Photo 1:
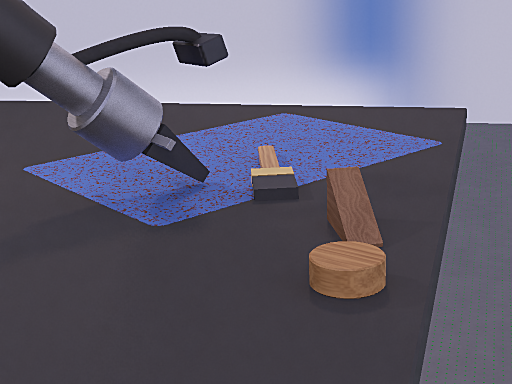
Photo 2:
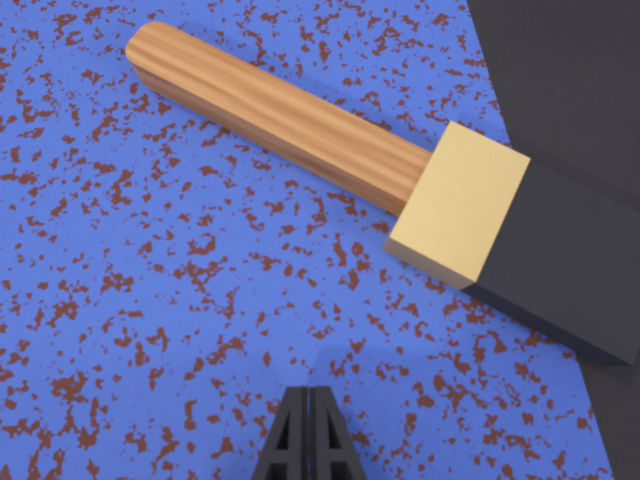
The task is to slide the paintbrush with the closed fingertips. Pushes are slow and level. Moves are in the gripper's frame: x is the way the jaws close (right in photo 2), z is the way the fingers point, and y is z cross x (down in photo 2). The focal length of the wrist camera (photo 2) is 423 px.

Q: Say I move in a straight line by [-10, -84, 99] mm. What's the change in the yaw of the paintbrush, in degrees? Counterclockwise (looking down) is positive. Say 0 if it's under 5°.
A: -26

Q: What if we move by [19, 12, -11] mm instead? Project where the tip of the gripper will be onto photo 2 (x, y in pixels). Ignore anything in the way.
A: [385, 470]

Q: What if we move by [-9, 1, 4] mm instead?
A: [275, 392]

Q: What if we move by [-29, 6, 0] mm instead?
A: [199, 421]
